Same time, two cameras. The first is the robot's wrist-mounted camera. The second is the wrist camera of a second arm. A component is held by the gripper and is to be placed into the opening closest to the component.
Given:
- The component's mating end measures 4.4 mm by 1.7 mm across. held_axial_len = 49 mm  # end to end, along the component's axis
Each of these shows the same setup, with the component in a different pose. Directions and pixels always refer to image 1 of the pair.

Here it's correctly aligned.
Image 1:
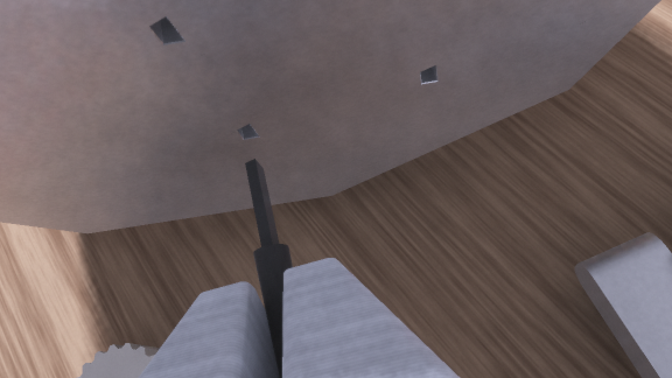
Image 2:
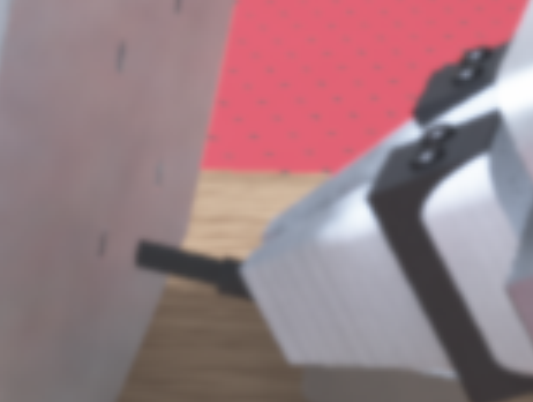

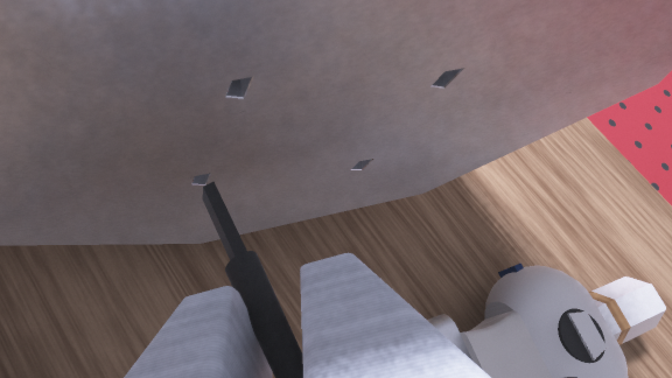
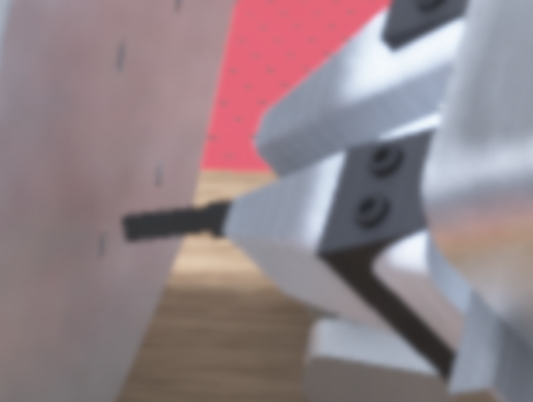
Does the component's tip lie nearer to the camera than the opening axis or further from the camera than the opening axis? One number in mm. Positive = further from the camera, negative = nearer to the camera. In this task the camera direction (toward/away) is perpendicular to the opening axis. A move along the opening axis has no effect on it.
-3.1

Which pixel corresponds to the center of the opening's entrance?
[200, 180]

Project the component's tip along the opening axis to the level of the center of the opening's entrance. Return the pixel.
[205, 172]
